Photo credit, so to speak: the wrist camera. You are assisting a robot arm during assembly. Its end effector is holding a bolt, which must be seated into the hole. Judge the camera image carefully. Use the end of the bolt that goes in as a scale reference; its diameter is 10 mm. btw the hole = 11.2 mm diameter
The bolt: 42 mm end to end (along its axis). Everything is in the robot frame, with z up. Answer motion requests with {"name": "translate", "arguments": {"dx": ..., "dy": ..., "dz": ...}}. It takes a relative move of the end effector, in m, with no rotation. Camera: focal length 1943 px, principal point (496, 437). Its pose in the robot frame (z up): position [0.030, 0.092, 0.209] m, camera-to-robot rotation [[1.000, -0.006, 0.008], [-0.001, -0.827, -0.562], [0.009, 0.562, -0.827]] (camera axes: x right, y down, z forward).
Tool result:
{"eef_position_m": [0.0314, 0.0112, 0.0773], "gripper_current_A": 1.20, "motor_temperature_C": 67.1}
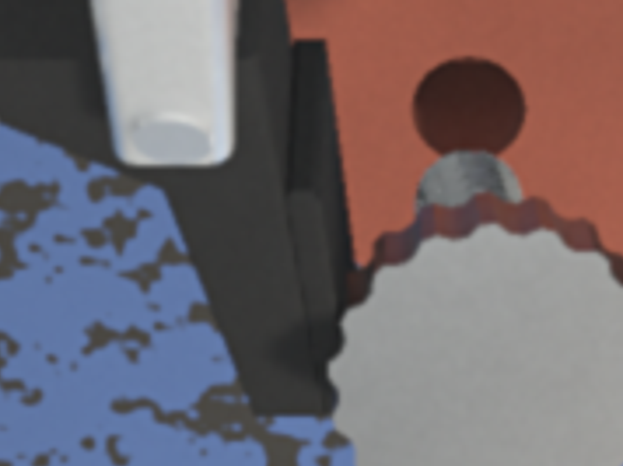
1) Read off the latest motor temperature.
67.1 C

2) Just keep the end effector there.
{"name": "translate", "arguments": {"dx": 0.0000, "dy": 0.0000, "dz": 0.0000}}

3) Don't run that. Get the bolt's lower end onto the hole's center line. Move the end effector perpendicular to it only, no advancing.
{"name": "translate", "arguments": {"dx": 0.0001, "dy": 0.0015, "dz": 0.0000}}
